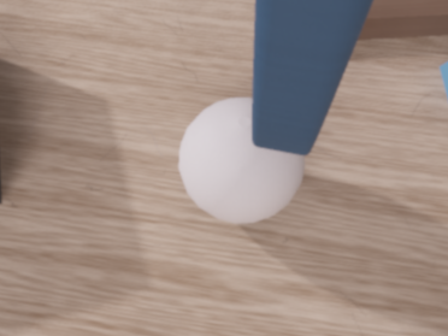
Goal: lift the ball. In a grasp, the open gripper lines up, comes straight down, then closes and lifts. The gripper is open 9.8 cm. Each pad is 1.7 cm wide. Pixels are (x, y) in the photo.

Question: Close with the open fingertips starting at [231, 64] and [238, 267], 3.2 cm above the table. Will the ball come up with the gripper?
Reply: Yes.
